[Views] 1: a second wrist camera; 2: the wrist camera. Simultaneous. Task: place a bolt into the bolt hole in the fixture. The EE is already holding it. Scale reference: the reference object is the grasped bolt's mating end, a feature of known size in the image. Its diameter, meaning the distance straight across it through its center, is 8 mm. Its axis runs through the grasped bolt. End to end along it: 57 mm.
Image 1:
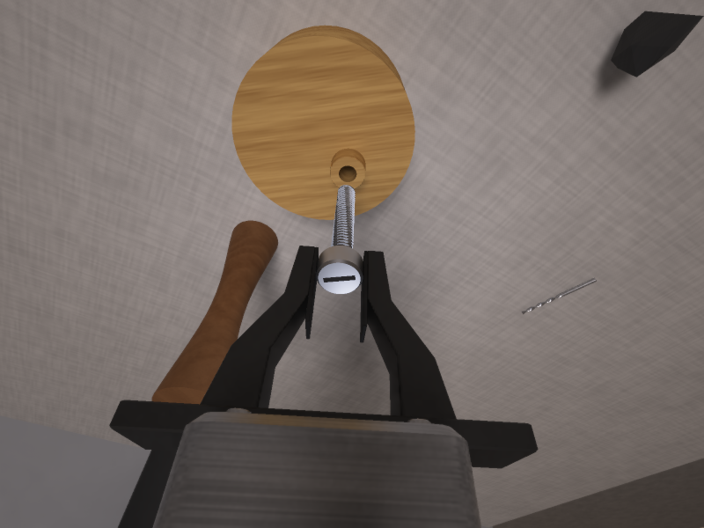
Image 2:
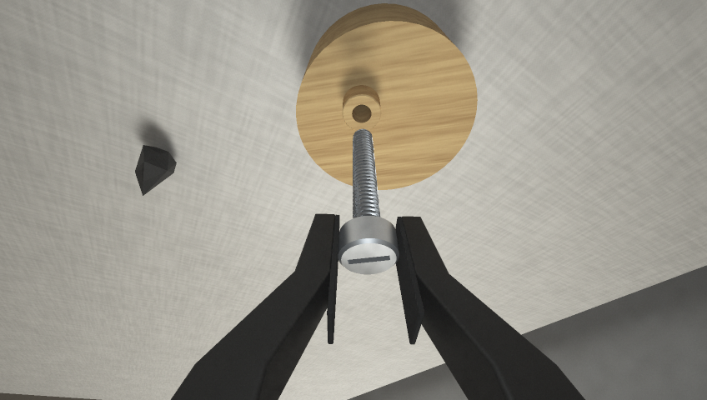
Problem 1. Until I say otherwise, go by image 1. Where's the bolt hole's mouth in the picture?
[347, 174]
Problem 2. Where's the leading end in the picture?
[346, 192]
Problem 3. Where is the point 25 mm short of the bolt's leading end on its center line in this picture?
[343, 223]
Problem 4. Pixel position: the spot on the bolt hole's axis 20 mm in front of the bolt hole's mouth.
[346, 194]
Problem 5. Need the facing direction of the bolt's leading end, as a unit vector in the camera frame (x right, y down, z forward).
[0.03, -0.65, 0.76]
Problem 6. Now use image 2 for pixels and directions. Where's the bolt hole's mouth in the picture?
[361, 114]
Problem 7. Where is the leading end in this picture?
[362, 137]
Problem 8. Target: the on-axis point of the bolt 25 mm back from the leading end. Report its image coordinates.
[364, 177]
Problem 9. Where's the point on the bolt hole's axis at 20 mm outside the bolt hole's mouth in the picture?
[362, 138]
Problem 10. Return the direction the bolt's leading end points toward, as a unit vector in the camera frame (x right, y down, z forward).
[-0.02, -0.70, 0.72]
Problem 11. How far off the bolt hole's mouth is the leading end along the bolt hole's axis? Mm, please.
18.8 mm
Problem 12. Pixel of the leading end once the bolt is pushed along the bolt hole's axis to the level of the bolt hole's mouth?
[361, 114]
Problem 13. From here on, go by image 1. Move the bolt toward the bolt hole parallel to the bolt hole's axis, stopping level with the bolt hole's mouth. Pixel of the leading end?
[347, 173]
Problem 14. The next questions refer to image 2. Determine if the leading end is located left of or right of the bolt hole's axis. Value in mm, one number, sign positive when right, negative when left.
0.0
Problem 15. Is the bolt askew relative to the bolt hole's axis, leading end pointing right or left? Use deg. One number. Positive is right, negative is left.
-0.5
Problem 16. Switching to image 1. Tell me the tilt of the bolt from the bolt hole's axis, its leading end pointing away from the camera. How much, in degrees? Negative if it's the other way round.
-0.4
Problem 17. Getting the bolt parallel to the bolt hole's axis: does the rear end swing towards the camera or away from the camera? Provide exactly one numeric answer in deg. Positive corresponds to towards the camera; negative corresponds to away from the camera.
0.4
